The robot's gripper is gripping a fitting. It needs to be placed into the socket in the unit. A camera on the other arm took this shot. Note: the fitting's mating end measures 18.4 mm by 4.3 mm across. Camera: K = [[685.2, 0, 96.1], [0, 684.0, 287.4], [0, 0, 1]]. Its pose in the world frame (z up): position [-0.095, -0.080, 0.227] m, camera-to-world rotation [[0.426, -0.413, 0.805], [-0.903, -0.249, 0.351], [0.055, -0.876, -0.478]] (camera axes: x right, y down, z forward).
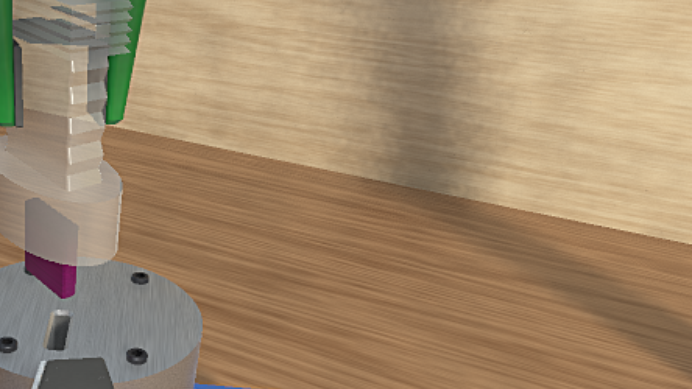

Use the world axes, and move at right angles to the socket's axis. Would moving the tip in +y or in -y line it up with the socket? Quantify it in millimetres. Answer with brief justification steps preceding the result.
Move right ≈ 2.9 mm, along [0.46, -0.89, 0.00]
Move away from the camera ≈ 4.1 mm, along [0.89, 0.46, 0.00]
y: 2.9 × -0.89 + 4.1 × 0.46 = -0.7 mm
Final answer: -y, 0.7 mm
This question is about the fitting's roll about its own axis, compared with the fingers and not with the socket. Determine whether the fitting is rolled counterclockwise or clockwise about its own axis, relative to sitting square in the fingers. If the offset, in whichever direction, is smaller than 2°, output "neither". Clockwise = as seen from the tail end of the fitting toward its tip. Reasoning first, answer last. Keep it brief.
Across its tip, its midline runs from (42,283) to (56,278)
Square in the fingers, that would run from (41,281) to (57,280)
So it's rolled about 25° counterclockwise
Final answer: Counterclockwise
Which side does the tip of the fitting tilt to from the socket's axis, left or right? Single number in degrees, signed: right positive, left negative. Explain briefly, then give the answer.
Tip at (49,281)
50 mm back along its center line: (53,89)
If it were straight, that would be at (54,83)
The difference has a component of 1.2 px left
At about 4.56 px/mm, that's 1.2 / 4.56 = 0.3 mm
Its tail end leans asin(0.3 / 50) = 0° that way
Final answer: 0
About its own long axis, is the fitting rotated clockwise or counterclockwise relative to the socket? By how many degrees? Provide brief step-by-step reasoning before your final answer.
Across its tip, its midline runs from (42,283) to (56,278)
Matched to the socket, that would run from (41,280) to (57,281)
So it's rolled about 41° counterclockwise
Final answer: Counterclockwise, 41°
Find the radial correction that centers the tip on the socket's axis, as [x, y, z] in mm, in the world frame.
[5.0, -0.7, 0.0]
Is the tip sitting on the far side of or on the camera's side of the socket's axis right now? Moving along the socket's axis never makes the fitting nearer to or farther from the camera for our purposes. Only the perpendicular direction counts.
Camera's side
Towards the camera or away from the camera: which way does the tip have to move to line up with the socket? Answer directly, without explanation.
Away
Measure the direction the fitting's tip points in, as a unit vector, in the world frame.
[0.08, 0.04, -1.00]
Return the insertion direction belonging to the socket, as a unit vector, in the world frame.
[0.00, 0.00, -1.00]
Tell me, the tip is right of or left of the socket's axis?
Left
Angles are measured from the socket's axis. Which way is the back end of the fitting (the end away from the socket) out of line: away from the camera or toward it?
Toward it
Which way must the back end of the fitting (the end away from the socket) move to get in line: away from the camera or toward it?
Away from the camera
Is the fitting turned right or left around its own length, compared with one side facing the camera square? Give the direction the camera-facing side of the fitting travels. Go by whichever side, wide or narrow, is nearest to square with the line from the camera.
Right
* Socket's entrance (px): (59,329)
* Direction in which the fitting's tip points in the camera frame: [-0.05, 0.83, 0.56]
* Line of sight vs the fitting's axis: 57°
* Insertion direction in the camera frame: [-0.06, 0.88, 0.48]
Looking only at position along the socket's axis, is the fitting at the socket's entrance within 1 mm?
No
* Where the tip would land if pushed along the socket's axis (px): (48,337)
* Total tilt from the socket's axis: 5°
